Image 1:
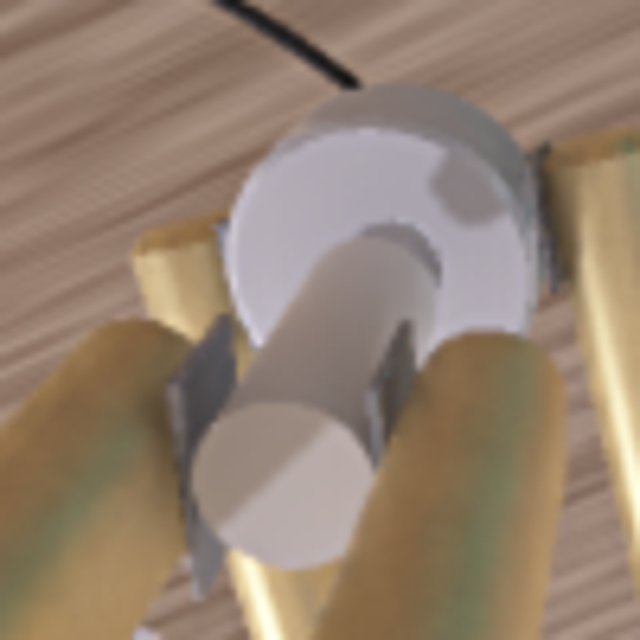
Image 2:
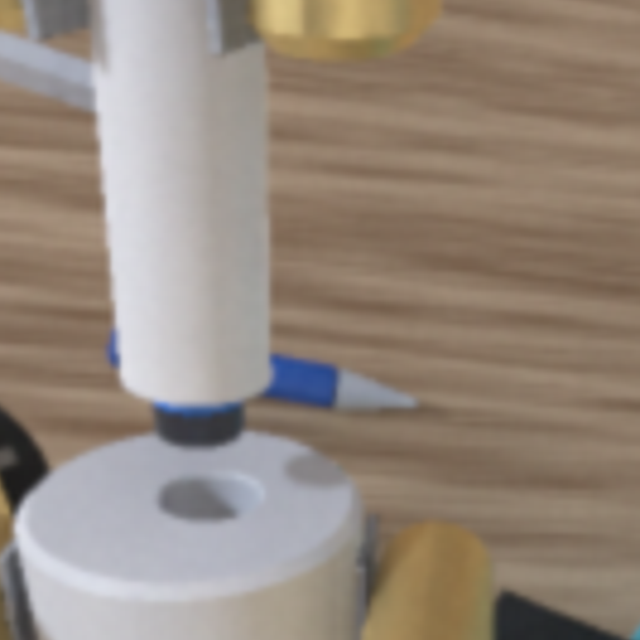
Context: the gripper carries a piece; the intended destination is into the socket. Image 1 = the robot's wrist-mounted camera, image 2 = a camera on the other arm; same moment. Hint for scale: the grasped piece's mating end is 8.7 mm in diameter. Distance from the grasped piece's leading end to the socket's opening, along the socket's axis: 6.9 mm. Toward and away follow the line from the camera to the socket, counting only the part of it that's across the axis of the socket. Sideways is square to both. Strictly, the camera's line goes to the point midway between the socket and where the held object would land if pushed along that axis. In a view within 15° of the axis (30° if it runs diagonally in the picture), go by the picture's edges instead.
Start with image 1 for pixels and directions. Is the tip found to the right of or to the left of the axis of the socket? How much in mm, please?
Left, 0.5 mm
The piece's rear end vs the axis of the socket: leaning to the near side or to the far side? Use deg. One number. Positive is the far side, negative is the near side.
-3
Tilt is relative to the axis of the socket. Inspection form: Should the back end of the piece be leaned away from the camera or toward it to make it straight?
The back end should be leaned 3° away from the camera.
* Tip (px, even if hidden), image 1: (379, 287)
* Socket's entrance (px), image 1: (394, 267)
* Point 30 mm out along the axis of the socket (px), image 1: (339, 374)
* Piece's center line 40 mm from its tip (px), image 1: (308, 436)
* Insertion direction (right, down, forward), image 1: [0.03, -0.46, 0.89]
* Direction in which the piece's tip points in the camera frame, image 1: [-0.01, -0.43, 0.90]
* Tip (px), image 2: (199, 430)
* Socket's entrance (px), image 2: (210, 495)
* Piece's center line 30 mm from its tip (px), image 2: (182, 92)
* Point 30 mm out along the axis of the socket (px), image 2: (177, 182)
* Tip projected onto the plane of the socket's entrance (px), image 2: (206, 494)
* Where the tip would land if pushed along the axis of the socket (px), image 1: (390, 266)
